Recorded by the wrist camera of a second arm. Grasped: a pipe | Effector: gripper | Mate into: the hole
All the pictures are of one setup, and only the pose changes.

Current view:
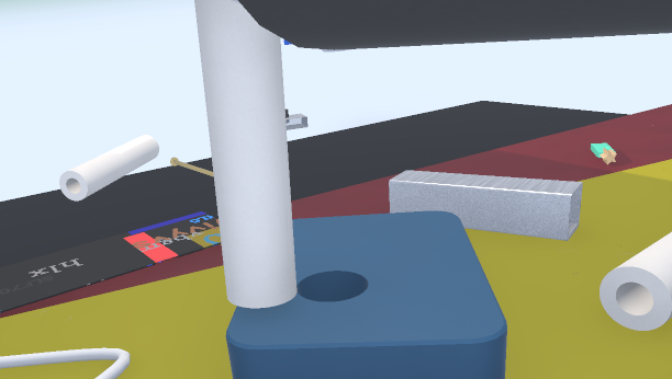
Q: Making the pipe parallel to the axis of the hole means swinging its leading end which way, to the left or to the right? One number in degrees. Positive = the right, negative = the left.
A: 2
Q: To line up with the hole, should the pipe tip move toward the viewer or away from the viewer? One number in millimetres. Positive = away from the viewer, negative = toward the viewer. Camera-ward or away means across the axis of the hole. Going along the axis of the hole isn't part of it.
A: 7.9

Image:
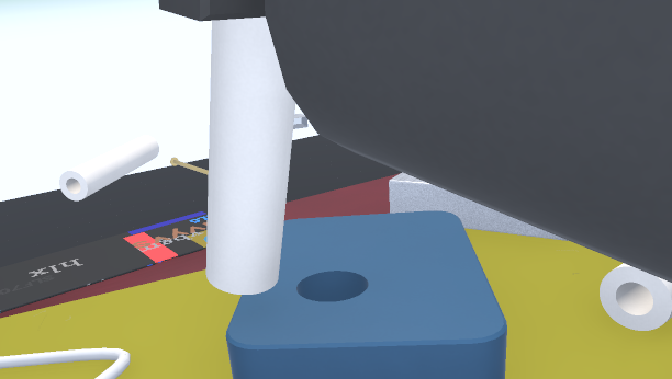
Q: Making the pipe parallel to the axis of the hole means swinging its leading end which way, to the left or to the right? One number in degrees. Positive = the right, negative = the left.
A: 11
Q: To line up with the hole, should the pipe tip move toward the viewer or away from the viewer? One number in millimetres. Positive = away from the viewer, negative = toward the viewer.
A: 10.4
